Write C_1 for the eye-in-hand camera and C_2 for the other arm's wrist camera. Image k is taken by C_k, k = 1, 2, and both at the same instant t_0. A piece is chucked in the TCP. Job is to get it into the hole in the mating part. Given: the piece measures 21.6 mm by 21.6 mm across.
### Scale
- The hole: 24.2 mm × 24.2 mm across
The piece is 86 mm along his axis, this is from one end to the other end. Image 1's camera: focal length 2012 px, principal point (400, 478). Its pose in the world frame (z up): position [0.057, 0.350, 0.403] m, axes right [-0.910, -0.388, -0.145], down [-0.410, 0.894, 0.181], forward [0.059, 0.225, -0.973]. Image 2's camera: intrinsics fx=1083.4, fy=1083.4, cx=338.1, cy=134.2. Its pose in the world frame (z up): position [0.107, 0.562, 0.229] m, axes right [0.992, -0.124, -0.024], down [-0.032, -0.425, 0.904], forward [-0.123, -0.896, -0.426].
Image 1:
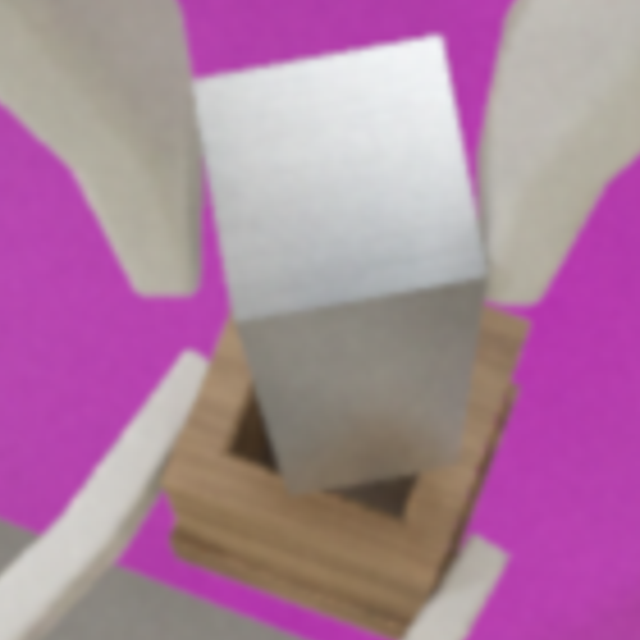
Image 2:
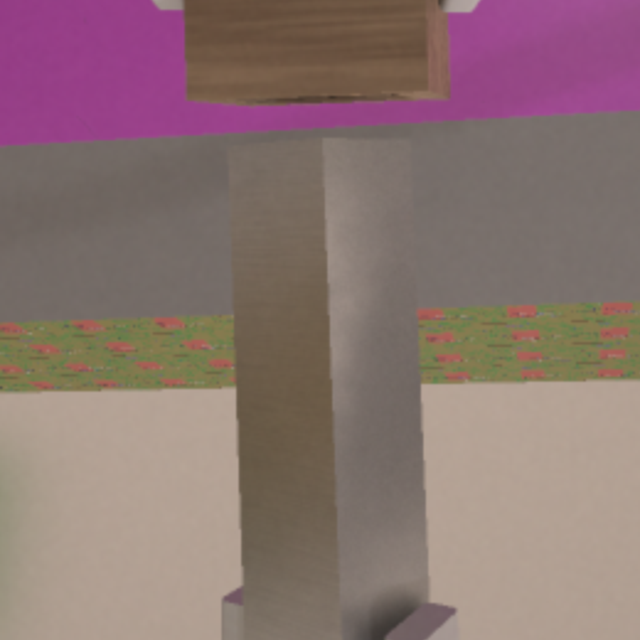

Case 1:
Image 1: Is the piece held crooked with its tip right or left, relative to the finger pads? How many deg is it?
Right, 2 deg
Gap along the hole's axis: 7.2 mm
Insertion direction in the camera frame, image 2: [-0.03, -1.00, 0.00]
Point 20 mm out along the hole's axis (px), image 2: (333, 218)
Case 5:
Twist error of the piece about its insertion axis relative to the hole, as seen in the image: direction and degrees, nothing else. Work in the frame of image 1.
counterclockwise 31°
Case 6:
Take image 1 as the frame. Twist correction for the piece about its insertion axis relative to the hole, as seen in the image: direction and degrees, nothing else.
clockwise 31°
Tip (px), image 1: (357, 398)
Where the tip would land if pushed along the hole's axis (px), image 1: (357, 412)
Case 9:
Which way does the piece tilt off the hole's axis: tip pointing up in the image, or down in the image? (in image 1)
Up
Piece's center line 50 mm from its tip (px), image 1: (348, 292)
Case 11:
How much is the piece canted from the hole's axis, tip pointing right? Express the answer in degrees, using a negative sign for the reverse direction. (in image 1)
2
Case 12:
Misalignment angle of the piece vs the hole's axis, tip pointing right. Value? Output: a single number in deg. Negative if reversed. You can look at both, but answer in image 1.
2
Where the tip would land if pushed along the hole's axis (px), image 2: (318, 99)
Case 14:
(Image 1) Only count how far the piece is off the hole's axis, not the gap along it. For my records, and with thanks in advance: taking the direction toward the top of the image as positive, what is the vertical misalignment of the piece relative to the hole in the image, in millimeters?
-1.7 mm
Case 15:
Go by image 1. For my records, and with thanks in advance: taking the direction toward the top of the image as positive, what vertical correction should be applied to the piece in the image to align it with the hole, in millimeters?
+1.7 mm
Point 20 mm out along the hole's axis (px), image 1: (349, 358)
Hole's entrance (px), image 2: (329, 99)
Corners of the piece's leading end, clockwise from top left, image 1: (259, 332), (425, 302), (457, 465), (289, 496)
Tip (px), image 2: (319, 142)
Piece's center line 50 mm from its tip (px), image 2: (330, 446)
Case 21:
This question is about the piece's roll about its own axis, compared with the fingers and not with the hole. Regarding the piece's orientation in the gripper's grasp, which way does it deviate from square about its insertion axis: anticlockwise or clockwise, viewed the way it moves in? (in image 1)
Anticlockwise
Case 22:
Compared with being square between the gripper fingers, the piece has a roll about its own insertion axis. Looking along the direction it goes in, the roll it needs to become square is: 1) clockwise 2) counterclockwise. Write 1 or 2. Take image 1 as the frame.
1
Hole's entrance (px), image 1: (348, 400)
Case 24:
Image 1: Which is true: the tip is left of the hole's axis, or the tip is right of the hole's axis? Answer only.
Right
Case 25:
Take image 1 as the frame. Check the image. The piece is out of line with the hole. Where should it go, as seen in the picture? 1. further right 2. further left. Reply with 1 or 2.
2
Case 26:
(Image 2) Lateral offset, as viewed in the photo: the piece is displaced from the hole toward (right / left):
Left
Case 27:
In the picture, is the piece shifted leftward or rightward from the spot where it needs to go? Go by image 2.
It's shifted leftward.
